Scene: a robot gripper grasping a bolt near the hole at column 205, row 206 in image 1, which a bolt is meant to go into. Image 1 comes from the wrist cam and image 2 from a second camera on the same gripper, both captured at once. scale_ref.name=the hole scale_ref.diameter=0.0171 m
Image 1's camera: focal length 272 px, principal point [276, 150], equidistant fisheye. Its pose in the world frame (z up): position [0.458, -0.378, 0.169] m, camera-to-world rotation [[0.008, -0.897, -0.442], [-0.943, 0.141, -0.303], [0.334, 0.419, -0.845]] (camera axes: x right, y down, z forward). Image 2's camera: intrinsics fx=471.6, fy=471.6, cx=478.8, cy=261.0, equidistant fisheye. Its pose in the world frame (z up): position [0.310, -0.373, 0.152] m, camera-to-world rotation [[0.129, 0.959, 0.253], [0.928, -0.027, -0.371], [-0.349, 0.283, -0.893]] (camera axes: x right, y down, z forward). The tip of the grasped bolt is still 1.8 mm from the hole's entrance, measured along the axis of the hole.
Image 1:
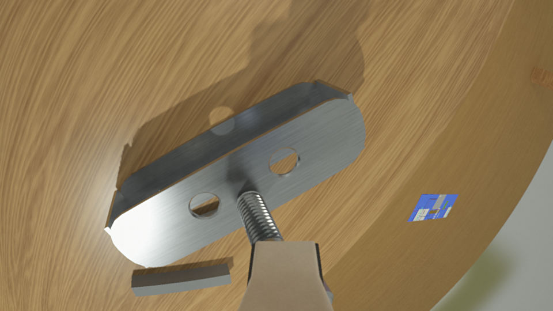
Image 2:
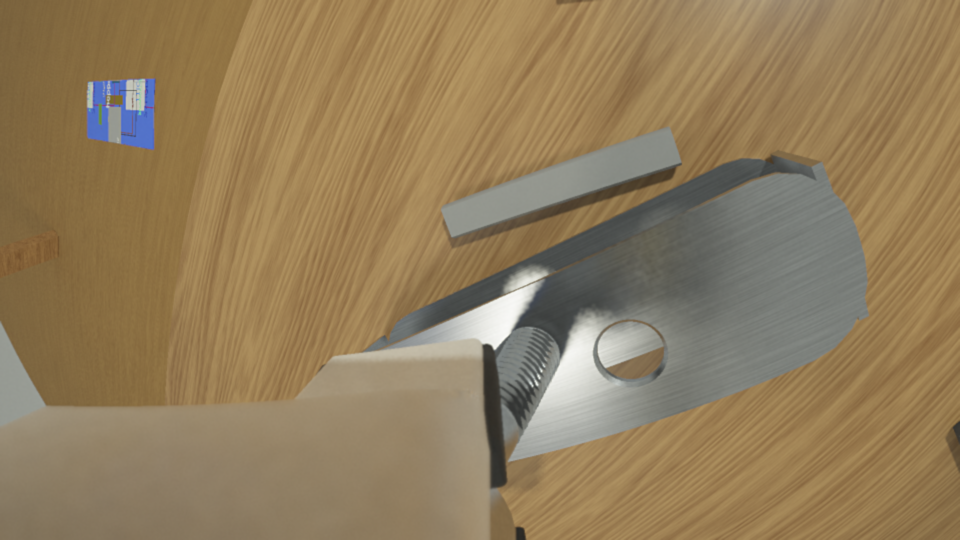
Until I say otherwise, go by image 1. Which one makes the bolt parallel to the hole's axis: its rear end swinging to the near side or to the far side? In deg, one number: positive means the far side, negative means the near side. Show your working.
If it were straight, the bolt would be seen about 39° from end-on
It's seen about 43° from end-on
Its rear end leans 43 - 39 = 4° to the far side, so its tip points to the near side
Final answer: -4
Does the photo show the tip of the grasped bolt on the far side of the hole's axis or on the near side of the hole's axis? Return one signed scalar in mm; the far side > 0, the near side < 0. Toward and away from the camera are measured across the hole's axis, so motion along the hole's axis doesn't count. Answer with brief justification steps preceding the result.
Image 1: tip at [249, 201], hole at [205, 206]
Image 2: tip at [531, 354], hole at [630, 354]
Let g be the gap along the axis, d the offset away from image 1's camera, and s the offset to the right in image 1
s ≈ 24.8 mm
In image 1 it looks 1.9 mm out along the axis: 0.6 g + 0.79 d - 0.11 s = 1.9
In image 2 it looks 3.3 mm out along the axis: 0.46 g - 0.85 d + 0.25 s = 3.3
Solving: g = 1.9 mm, d = 4.4 mm
Final answer: 4.4
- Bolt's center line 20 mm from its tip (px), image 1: [259, 225]
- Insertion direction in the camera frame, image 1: [-0.33, -0.42, 0.84]
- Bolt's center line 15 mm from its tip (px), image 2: [513, 379]
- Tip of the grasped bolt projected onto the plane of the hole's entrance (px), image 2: [532, 351]
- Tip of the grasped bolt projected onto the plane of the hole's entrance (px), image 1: [248, 199]
